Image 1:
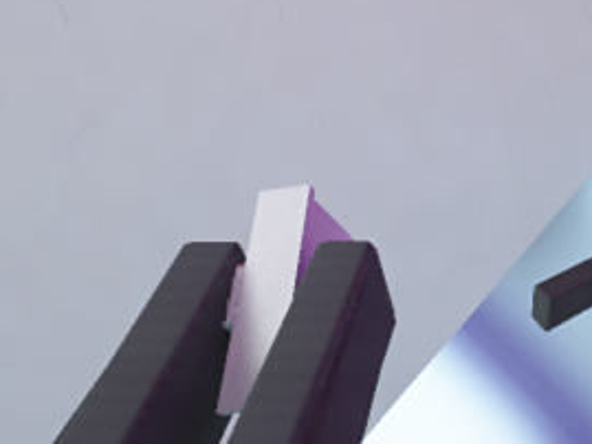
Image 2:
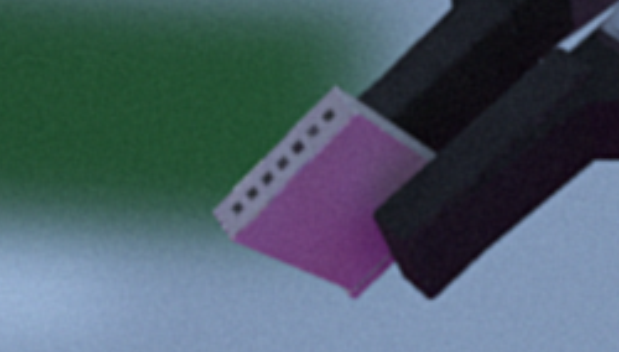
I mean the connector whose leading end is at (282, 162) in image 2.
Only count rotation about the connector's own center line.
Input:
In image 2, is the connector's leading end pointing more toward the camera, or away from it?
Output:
Toward
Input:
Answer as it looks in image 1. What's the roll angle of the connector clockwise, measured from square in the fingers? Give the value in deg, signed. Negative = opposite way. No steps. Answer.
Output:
-9
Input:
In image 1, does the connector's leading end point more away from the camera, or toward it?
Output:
Away
